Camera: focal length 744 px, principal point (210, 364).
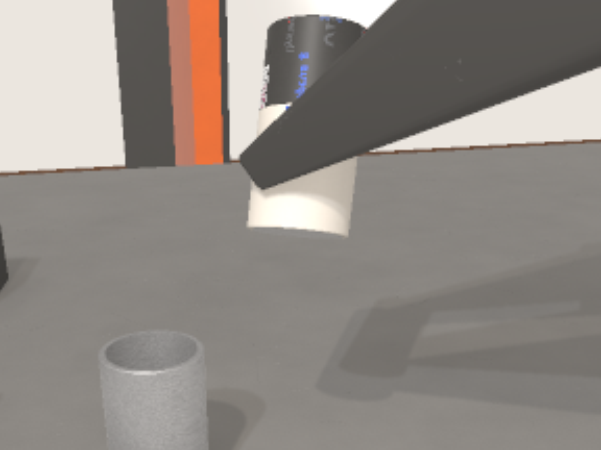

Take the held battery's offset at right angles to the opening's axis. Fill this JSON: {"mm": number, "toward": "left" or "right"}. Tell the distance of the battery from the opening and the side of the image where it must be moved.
{"mm": 41.5, "toward": "left"}
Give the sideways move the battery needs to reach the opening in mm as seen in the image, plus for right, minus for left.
-41.5 mm
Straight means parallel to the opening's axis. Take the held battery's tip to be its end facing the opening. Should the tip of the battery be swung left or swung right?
It should be swung right.
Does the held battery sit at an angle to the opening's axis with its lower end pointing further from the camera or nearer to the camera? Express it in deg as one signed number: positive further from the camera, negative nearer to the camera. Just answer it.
-19
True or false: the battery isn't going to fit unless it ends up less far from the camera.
False
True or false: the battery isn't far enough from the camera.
True
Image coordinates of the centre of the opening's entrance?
(151, 349)
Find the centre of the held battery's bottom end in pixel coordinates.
(297, 233)
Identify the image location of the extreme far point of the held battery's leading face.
(290, 236)
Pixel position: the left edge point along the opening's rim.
(105, 351)
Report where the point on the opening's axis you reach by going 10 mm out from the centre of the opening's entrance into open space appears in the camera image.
(149, 319)
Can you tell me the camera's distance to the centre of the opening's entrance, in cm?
22.5 cm
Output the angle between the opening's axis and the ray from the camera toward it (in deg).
66
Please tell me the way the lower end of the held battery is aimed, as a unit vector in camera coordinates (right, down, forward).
[-0.10, 0.99, 0.11]
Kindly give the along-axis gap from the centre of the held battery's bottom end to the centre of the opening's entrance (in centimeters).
3.89
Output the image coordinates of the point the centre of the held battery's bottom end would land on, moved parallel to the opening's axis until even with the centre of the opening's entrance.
(295, 369)
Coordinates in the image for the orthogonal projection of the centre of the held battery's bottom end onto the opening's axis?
(141, 222)
